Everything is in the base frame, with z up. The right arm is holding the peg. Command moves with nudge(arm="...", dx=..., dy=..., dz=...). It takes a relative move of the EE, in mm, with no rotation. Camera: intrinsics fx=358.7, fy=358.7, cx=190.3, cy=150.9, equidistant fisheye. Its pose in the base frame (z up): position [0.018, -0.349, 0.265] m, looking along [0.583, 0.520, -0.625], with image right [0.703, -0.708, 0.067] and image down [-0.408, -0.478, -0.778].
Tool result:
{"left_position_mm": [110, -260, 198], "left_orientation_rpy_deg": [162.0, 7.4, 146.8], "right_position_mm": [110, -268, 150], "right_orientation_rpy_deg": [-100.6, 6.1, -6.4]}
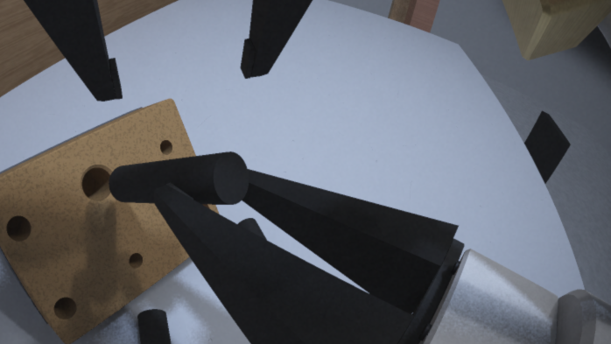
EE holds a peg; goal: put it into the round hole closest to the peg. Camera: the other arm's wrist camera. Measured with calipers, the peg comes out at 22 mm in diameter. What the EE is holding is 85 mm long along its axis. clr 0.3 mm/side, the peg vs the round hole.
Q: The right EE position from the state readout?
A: [110, -268, 150]
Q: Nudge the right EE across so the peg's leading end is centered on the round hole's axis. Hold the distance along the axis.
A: nudge(arm="right", dx=-3, dy=1, dz=1)
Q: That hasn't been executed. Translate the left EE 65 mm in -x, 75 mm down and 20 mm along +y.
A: nudge(arm="left", dx=-65, dy=20, dz=-75)
